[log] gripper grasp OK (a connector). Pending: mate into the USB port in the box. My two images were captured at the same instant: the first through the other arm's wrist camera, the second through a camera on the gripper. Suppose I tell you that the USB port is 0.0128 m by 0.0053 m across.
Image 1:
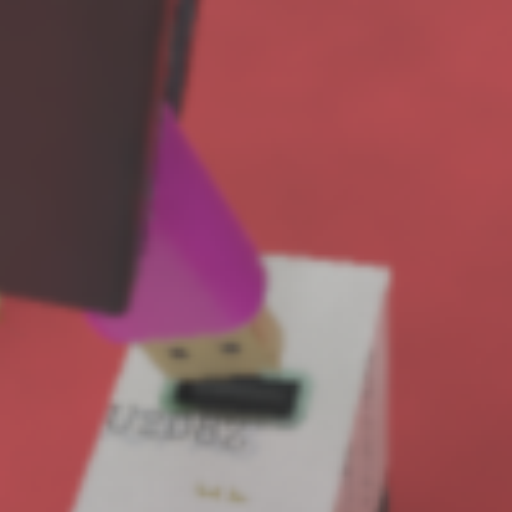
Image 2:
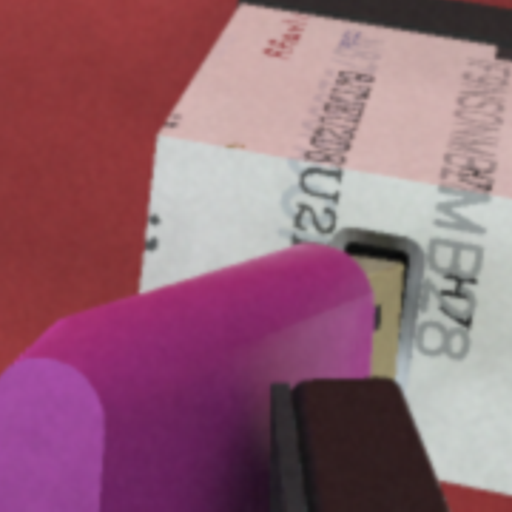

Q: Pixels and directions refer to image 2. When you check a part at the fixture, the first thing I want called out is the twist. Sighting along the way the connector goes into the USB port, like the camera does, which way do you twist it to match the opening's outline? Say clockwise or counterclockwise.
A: clockwise
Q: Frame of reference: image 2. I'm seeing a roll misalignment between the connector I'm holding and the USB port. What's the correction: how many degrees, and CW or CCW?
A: 6° CW
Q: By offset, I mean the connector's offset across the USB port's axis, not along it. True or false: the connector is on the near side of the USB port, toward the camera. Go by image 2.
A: True
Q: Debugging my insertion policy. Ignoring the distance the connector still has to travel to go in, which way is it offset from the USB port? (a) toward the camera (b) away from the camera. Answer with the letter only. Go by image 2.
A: a
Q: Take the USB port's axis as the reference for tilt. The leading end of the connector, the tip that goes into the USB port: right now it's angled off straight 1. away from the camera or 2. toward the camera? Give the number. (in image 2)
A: 1
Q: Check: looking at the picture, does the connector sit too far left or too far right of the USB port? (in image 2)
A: Too far right
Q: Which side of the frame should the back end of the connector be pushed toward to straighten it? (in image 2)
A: Right
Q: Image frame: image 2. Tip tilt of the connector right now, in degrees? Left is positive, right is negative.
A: -17°
